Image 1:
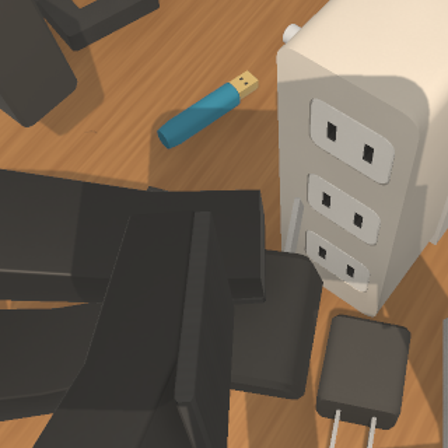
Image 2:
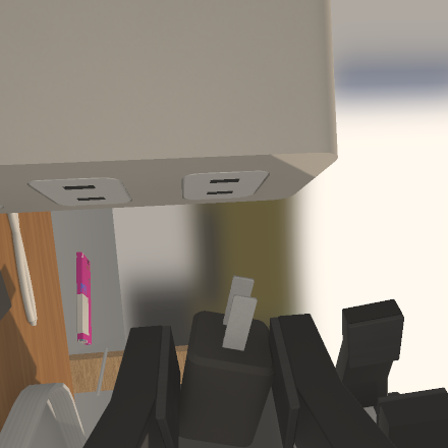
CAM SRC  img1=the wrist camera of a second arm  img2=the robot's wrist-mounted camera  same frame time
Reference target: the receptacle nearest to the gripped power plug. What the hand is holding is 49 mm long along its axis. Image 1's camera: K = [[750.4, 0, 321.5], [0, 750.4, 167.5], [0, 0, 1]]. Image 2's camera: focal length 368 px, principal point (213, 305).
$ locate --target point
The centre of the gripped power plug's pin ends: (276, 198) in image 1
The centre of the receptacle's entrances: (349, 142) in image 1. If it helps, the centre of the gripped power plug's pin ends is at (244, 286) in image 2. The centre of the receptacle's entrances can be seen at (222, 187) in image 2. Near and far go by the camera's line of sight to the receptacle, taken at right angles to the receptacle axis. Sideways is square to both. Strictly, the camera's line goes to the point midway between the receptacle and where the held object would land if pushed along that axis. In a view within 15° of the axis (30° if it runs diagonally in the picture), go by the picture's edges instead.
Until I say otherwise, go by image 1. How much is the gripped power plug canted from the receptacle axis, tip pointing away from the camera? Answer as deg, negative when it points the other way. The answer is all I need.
-3
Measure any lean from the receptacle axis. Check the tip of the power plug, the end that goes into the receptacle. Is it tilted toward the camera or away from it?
Toward the camera
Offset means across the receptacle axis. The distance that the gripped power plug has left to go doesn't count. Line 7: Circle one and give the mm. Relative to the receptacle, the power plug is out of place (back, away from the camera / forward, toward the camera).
Forward, toward the camera, 2.5 mm
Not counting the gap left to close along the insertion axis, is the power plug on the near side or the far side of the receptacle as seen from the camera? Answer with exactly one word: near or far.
near
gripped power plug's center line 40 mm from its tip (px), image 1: (245, 350)
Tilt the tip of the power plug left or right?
Right
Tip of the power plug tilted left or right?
Left
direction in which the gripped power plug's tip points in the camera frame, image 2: [0.18, -0.87, -0.47]
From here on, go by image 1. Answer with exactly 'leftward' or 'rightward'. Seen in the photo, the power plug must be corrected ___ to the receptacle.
rightward
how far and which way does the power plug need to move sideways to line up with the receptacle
5.1 mm right
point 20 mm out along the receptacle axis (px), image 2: (226, 256)
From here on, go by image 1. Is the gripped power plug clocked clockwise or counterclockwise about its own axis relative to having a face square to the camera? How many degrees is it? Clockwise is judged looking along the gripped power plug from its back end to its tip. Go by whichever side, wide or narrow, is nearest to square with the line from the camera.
counterclockwise, 15°
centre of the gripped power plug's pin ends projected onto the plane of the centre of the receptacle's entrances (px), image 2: (238, 182)
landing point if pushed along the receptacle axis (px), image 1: (339, 127)
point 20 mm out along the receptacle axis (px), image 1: (308, 190)
